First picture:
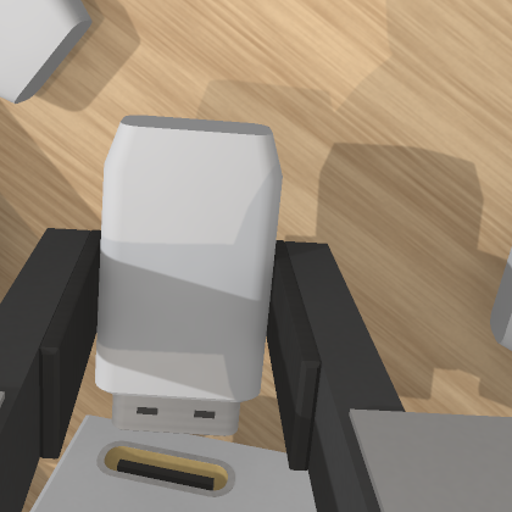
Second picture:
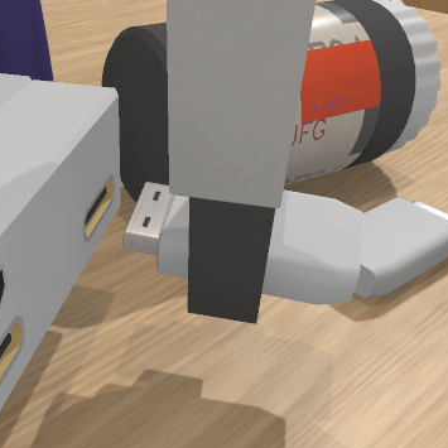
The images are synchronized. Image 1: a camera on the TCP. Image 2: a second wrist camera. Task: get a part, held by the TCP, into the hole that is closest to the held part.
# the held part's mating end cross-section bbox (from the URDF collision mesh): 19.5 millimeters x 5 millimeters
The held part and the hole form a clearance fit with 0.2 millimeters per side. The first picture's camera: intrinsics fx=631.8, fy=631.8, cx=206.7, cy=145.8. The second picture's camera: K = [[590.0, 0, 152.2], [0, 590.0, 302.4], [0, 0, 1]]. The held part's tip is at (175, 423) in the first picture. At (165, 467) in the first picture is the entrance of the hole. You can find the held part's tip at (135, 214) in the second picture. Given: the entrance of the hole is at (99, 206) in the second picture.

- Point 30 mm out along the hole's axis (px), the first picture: (174, 296)
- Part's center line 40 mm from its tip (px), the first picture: (193, 173)
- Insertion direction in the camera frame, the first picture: [-0.06, 0.96, 0.26]
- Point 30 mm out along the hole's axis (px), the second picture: (234, 225)
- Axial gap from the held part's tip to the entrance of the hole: 8 mm
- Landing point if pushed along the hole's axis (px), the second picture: (98, 209)
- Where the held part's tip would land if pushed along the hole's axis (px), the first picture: (172, 469)
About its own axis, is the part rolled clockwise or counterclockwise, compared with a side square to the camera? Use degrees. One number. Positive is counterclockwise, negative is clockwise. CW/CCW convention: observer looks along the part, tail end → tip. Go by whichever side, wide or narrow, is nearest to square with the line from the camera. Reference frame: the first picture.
0
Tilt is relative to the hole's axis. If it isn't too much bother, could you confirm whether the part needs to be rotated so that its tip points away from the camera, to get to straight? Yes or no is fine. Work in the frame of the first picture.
Yes
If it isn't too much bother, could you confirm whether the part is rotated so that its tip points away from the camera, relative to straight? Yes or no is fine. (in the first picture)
No
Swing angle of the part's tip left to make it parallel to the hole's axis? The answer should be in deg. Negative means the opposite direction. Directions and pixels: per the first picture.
-1
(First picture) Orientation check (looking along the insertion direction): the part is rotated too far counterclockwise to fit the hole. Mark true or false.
True
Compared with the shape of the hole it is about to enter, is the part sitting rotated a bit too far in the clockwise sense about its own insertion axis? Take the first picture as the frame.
No
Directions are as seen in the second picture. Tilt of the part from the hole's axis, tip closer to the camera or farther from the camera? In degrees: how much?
Closer, 1°
